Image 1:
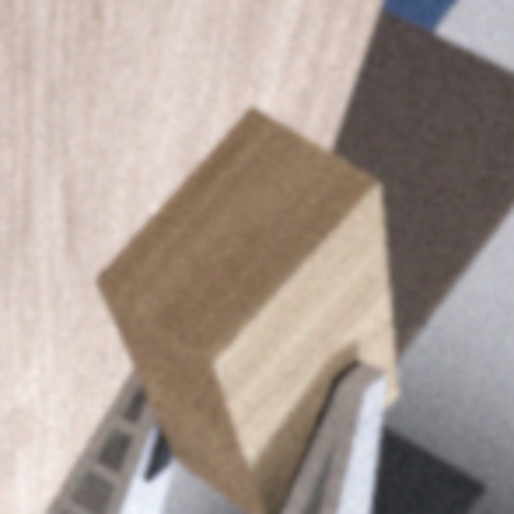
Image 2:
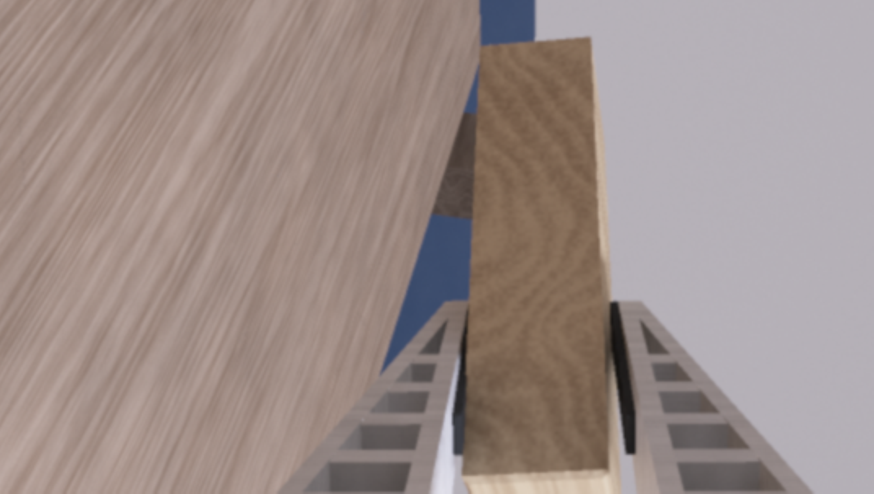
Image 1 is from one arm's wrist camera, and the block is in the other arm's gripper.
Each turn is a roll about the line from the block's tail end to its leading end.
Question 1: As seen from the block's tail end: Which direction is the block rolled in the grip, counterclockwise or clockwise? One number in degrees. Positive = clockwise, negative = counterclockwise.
-7
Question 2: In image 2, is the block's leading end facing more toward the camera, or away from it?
away
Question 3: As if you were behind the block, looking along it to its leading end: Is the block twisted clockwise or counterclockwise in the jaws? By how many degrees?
7 deg counterclockwise
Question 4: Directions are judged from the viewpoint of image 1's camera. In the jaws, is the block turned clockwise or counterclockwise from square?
clockwise
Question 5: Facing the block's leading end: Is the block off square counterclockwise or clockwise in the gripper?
clockwise
